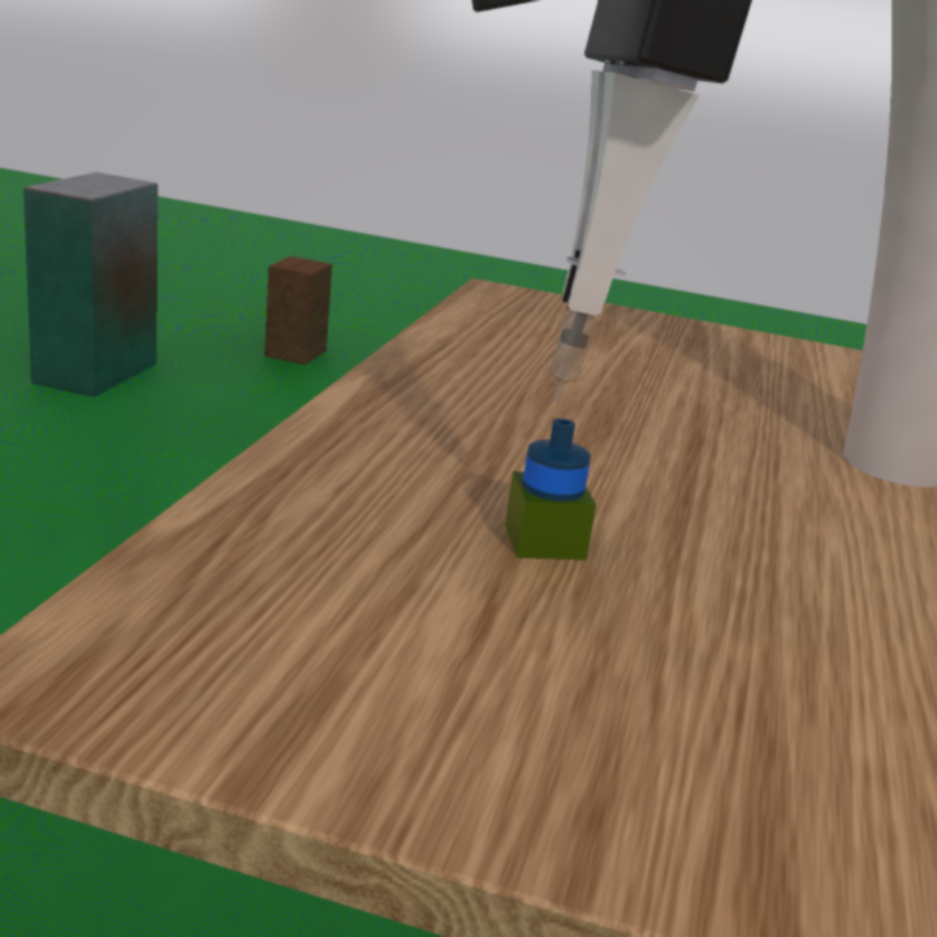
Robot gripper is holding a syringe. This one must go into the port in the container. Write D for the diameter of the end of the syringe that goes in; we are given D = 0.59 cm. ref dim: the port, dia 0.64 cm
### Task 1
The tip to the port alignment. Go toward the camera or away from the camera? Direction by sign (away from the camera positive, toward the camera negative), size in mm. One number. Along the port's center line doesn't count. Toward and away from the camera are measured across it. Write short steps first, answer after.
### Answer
Tip at (555, 401), port at (564, 422)
Gap along the axis ≈ 7.2 mm
Pushed straight in, it lands at (553, 413)
Its miss has a component of 7.0 px away from the camera
Scale that way ≈ 0.63 px/mm
Offset = 7.0 / 0.63 = 11.1 mm
=> -11.1

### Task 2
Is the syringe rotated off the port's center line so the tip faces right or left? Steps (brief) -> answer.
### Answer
Tip at (555, 401)
30 mm back along its center line: (570, 349)
If it were straight, that would be at (563, 349)
The difference has a component of 7.4 px right
At about 1.86 px/mm, that's 7.4 / 1.86 = 4.0 mm
Its back end leans asin(4.0 / 30) = 8° that way, so its tip points left
=> Left

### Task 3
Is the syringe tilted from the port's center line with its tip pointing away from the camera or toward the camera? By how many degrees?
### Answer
5° toward
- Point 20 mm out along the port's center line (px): (569, 387)
